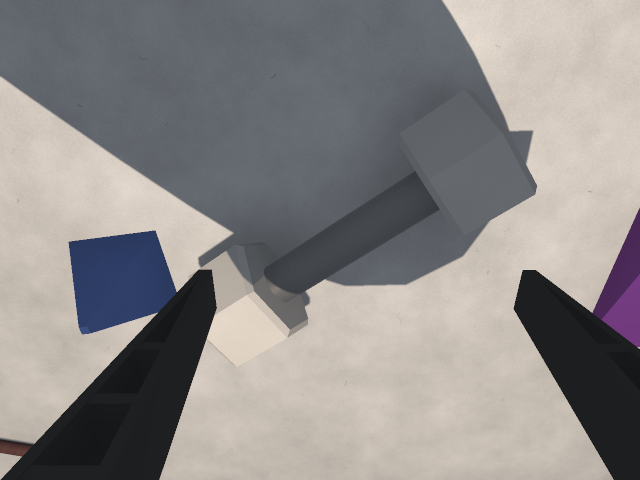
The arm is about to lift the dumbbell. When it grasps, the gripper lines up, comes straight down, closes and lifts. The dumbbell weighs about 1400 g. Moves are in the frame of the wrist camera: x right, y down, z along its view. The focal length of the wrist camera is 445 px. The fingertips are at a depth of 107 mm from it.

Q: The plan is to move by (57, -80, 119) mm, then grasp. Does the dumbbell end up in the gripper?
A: No
